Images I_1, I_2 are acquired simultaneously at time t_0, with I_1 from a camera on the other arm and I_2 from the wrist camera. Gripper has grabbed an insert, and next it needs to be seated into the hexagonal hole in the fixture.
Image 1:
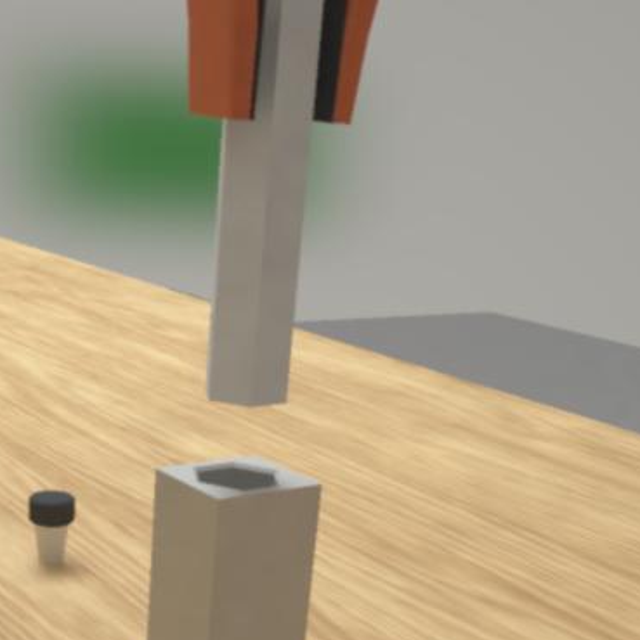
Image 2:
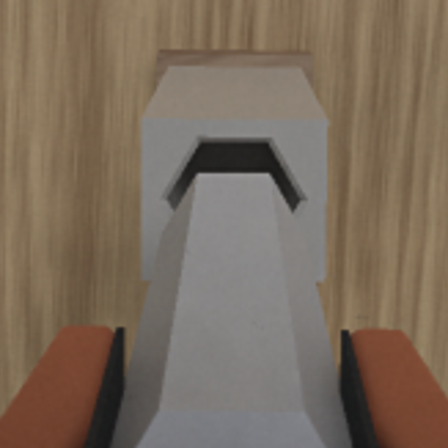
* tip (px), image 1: [245, 397]
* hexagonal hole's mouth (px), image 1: [238, 475]
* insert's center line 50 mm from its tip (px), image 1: [262, 175]
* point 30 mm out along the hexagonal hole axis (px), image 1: [247, 353]
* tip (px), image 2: [233, 233]
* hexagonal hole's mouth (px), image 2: [233, 200]
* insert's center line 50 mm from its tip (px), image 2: [232, 351]
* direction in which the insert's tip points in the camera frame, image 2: [0.02, -0.13, 0.99]
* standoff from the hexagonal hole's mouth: 19.8 mm
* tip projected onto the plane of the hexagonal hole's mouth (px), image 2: [233, 203]
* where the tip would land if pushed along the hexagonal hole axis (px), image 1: [239, 476]
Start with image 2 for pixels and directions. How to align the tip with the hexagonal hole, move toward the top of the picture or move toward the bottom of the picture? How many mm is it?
up, 0.5 mm
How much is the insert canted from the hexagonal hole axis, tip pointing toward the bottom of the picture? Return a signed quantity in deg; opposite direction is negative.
0
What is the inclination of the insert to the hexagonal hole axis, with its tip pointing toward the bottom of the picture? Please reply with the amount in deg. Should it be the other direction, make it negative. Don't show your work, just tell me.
0
